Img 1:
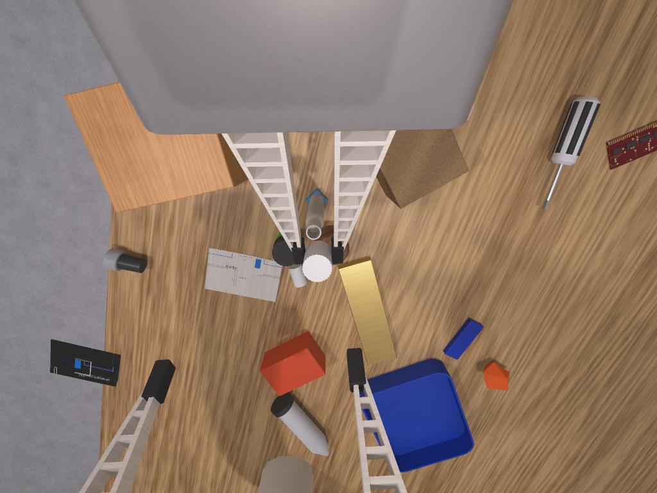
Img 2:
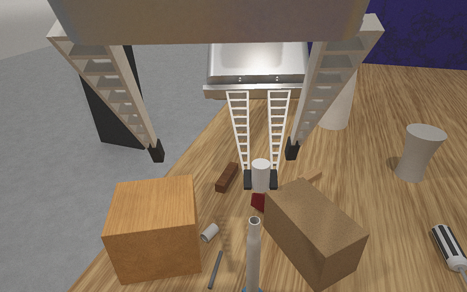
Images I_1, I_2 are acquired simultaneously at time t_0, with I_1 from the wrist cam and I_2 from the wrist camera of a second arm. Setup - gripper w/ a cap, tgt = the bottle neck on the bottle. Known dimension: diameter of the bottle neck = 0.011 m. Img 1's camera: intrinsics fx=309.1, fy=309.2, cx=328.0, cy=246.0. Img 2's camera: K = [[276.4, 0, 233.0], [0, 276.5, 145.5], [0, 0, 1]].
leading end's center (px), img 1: x=318, y=252
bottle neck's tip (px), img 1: x=313, y=232
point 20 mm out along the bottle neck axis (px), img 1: x=312, y=241
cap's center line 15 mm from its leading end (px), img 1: x=317, y=262
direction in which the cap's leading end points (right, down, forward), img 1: [0.00, -0.32, 0.95]
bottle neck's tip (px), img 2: x=254, y=220
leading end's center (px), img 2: x=260, y=186
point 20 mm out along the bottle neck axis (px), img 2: x=255, y=204
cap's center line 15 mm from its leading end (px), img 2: x=260, y=172
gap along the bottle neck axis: 41 mm
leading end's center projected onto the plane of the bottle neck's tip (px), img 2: x=258, y=220
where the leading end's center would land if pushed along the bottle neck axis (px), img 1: x=319, y=232
